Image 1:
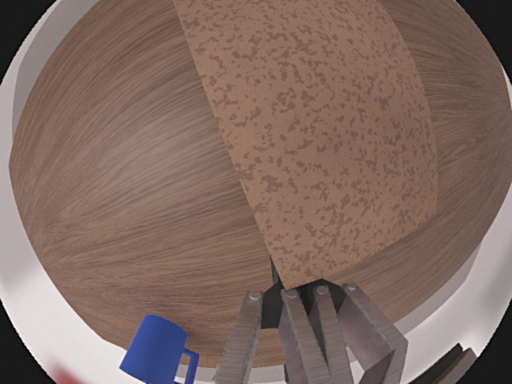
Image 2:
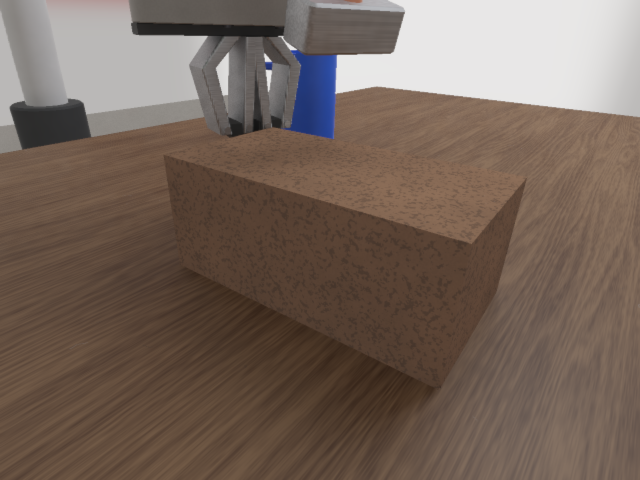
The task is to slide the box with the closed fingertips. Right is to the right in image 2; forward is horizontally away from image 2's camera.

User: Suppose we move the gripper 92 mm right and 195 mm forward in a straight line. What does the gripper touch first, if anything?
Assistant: Nothing
